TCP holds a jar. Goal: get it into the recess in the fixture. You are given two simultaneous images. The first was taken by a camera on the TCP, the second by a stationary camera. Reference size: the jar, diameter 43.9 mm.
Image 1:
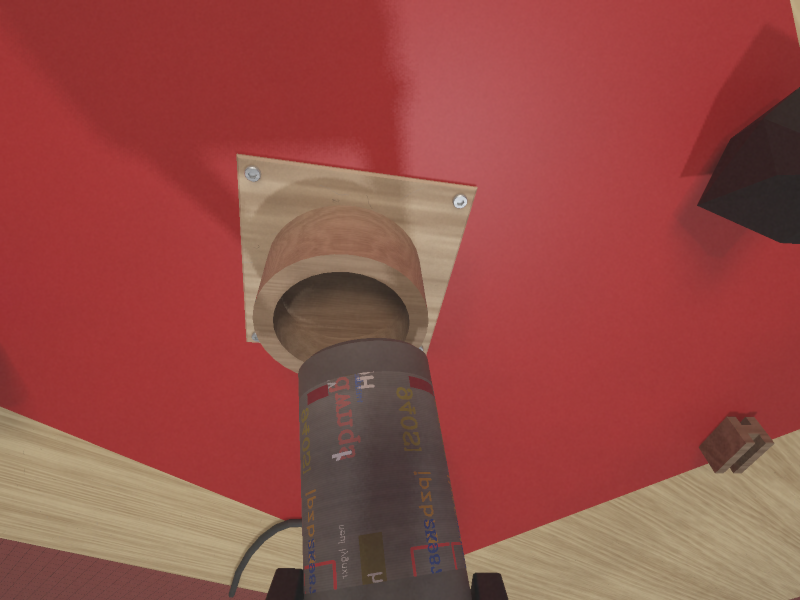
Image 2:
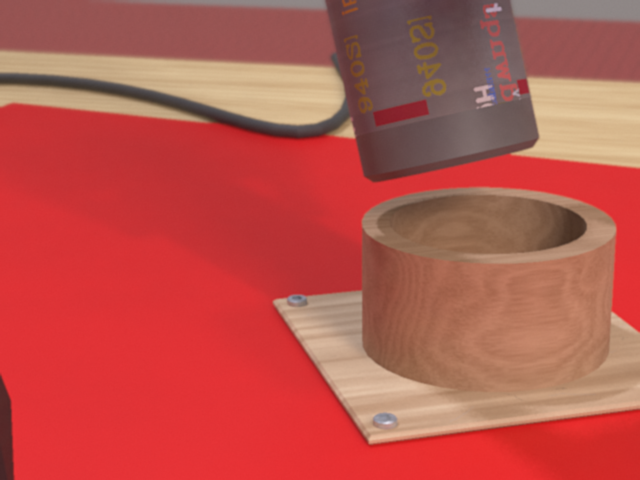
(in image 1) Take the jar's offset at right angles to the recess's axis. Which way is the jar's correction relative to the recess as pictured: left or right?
Left
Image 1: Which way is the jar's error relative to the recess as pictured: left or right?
Right
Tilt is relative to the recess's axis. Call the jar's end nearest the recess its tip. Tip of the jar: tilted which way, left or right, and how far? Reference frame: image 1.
6° to the left
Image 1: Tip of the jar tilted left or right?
Left
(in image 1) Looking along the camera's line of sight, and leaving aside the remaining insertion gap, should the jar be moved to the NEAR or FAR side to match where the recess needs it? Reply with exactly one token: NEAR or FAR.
NEAR
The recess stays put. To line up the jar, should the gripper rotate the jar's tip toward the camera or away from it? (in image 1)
Rotate the tip 18° away from the camera.
